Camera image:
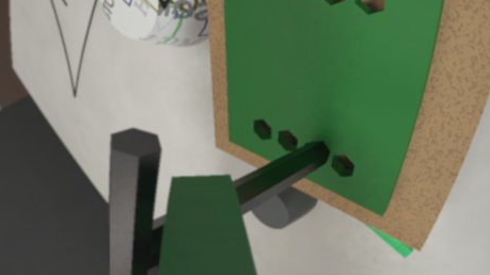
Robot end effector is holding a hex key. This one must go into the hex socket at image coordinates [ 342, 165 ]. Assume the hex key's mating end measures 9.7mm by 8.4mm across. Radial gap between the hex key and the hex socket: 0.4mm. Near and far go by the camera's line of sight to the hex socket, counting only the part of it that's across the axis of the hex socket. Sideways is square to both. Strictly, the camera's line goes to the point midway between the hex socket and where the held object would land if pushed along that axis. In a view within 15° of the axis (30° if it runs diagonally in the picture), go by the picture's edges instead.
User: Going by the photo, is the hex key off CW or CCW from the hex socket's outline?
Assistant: It's off 6° CW.
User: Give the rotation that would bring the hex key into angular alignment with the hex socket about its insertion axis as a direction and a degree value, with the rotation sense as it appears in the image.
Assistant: anticlockwise 6 deg
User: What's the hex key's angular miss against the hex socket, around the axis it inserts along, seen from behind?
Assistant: 6 degrees clockwise
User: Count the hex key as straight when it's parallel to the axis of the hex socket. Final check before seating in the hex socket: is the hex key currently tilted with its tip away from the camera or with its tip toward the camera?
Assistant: It is tilted with its tip 11° away from the camera.
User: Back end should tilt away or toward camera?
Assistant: away
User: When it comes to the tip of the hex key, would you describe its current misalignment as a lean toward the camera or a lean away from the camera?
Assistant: Away
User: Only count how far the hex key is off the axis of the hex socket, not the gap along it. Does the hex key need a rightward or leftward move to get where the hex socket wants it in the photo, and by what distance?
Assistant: Rightward, 9.7 mm
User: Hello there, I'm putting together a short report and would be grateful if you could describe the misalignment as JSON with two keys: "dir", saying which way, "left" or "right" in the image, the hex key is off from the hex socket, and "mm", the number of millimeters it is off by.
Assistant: {"dir": "left", "mm": 9.7}
